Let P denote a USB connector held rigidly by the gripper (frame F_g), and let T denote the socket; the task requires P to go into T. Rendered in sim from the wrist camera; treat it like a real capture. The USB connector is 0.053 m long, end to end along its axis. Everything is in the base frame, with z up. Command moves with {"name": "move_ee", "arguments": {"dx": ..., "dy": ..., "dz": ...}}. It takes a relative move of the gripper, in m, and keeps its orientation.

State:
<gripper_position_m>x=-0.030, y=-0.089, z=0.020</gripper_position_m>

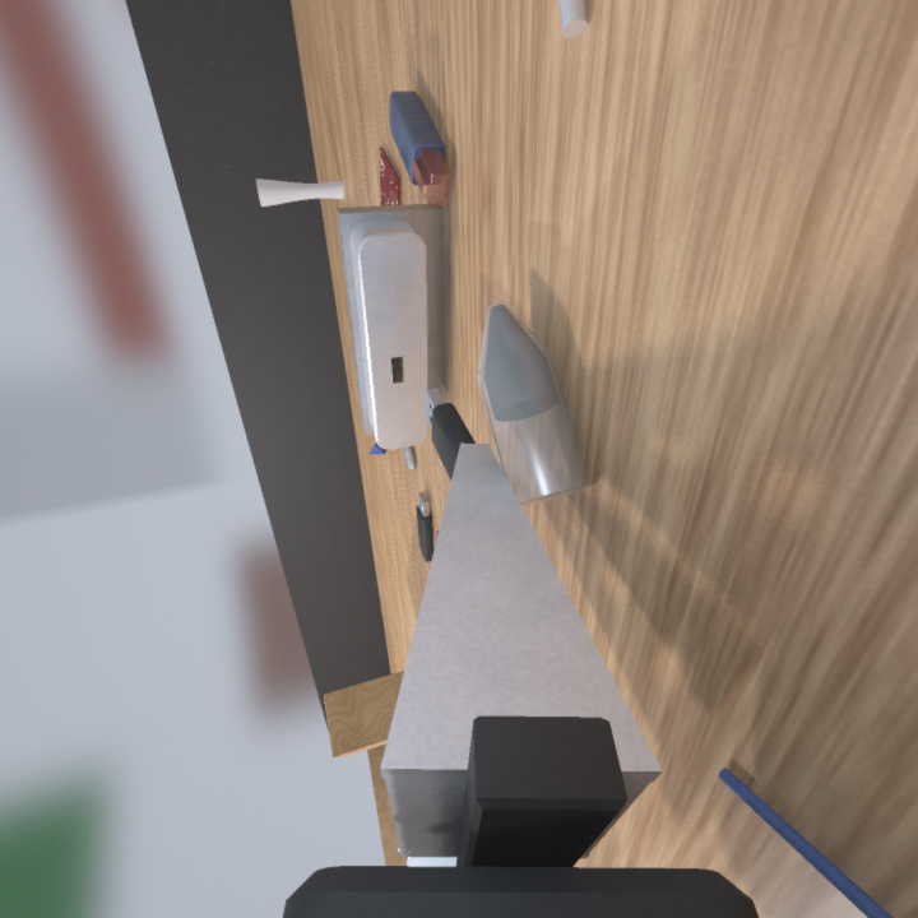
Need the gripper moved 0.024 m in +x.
{"name": "move_ee", "arguments": {"dx": 0.024, "dy": 0.000, "dz": 0.000}}
